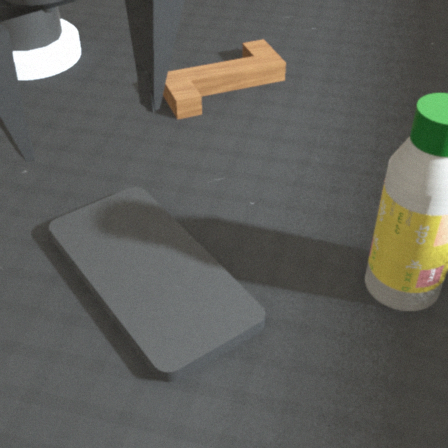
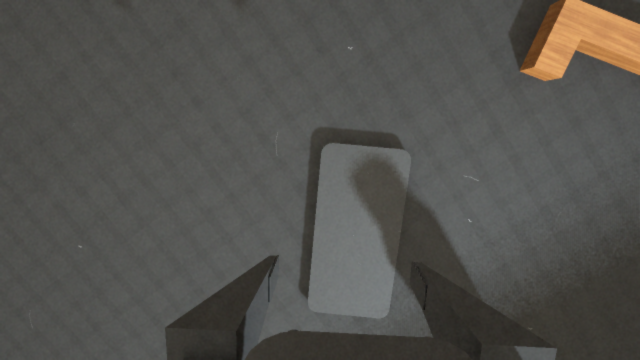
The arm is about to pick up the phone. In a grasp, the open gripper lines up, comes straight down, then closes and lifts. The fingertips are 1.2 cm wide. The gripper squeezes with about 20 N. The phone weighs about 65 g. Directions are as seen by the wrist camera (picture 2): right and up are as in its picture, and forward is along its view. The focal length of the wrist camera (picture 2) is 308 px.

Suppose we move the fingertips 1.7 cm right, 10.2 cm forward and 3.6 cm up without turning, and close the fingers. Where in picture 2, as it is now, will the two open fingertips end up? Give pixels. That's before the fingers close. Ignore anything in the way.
(315, 188) and (394, 191)

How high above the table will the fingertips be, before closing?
-0.8 cm

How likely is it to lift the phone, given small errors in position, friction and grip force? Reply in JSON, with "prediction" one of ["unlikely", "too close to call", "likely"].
{"prediction": "unlikely"}

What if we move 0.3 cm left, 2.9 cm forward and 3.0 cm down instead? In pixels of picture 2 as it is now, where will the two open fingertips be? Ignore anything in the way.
(280, 302) and (391, 307)

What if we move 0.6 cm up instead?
(278, 254) and (410, 260)
